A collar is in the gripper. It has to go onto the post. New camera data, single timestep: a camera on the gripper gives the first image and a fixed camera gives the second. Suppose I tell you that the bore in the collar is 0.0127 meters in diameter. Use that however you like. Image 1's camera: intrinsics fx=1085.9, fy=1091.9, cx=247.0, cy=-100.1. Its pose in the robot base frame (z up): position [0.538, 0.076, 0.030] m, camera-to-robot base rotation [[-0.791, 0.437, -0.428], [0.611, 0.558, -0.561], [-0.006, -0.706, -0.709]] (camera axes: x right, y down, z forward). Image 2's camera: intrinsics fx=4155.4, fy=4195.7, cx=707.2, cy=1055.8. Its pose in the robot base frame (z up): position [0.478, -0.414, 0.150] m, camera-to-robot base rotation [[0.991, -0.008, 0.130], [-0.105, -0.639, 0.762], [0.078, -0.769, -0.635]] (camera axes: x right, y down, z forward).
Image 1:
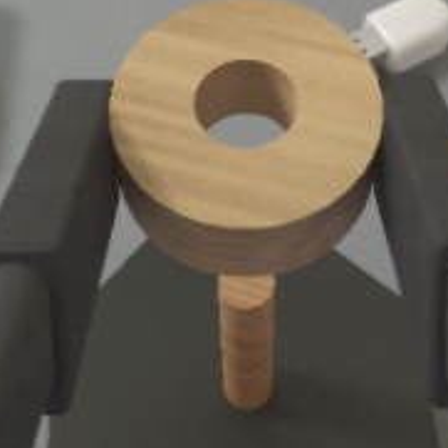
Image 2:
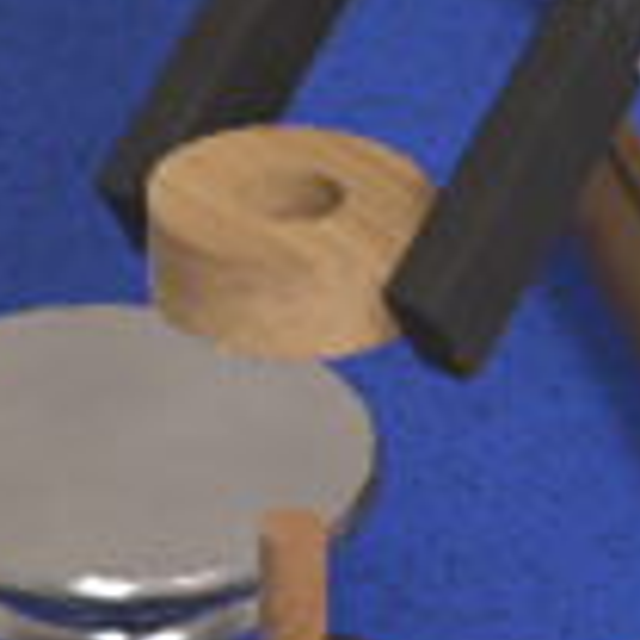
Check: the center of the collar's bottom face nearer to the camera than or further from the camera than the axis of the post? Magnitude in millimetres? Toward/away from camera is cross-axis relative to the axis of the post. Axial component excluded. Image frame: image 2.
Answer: 1 mm nearer

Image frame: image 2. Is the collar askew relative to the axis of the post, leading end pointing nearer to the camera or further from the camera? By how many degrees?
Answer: 0°

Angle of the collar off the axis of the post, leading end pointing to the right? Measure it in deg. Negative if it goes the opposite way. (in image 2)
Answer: 0

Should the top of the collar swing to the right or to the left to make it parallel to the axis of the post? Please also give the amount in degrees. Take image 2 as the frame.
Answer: 0°

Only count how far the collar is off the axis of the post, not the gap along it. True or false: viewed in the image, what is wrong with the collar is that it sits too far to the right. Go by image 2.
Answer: False

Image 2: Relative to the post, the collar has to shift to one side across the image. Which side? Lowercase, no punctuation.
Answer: right
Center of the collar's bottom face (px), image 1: [246, 155]
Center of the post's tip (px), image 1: [246, 281]
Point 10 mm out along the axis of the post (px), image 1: [245, 248]
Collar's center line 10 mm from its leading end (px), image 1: [246, 111]
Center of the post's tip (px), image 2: [292, 526]
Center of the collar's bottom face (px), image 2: [289, 287]
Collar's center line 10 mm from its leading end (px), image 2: [290, 209]
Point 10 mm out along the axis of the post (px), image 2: [293, 455]
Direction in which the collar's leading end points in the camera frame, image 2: [-0.07, 0.77, 0.63]
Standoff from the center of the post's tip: 33 mm
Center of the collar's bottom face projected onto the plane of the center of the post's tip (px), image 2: [286, 529]
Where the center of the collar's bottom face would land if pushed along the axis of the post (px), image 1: [248, 274]
